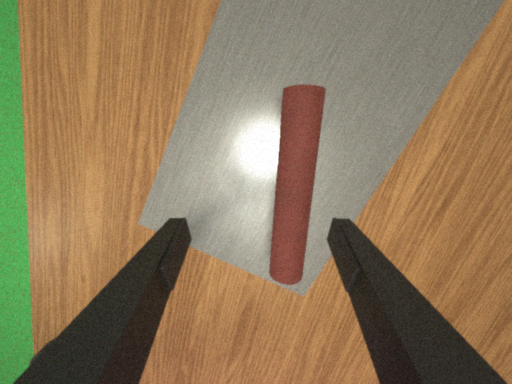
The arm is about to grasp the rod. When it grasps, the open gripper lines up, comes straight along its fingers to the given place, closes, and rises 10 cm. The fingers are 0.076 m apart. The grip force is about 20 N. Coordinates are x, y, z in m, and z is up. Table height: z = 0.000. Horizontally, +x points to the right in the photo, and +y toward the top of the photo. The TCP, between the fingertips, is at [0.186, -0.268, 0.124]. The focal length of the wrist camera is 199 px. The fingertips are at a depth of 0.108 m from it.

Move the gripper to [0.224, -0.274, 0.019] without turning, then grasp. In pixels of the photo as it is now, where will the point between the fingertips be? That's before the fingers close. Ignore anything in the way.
[294, 191]

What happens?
It's held firmly, and lifts cleanly.
